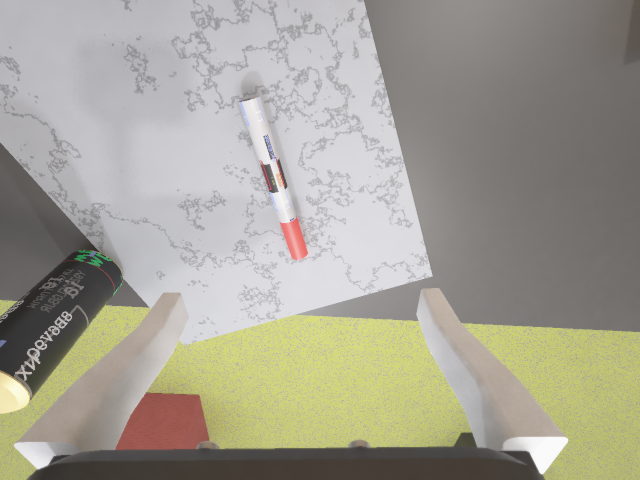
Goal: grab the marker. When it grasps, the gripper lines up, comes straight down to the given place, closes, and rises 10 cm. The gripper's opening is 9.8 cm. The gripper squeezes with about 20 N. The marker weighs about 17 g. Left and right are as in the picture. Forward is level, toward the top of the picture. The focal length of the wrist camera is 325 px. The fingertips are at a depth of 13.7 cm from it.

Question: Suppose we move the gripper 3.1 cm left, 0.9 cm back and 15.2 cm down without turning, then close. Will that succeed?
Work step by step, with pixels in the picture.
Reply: Open fingertips: (214, 184) and (332, 182)
Their height above the table: 0.7 cm
Way in: clear.
The fingers overlap it by 0.9 cm from their tips.
Width at the pads: 1.8 cm
Once gripped, the pads press on it head-on.
Weight: about 17 g
Center of mass: (278, 187), 0.4 cm horizontally from the middle of where it's gripped
The pads can hold that.
Answer: Yes
